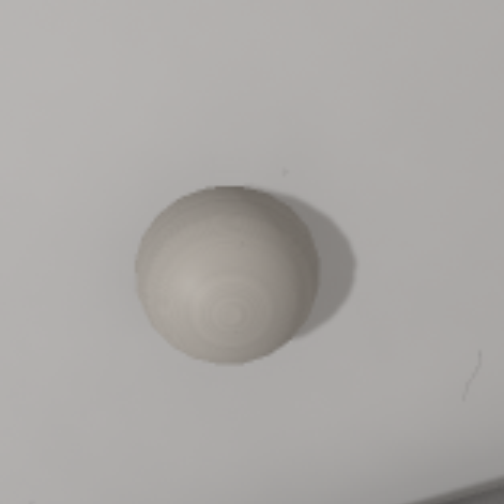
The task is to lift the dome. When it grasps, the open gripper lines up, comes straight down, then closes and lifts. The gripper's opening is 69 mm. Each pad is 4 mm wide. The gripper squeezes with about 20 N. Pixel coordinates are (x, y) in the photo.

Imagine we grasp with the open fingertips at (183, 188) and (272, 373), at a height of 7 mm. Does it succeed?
Yes.
